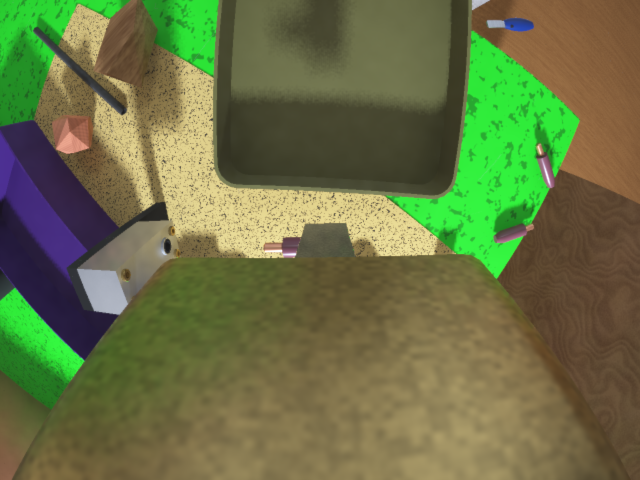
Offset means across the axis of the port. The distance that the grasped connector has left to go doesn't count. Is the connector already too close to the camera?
Yes
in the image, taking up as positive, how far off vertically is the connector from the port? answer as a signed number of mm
-1.4 mm
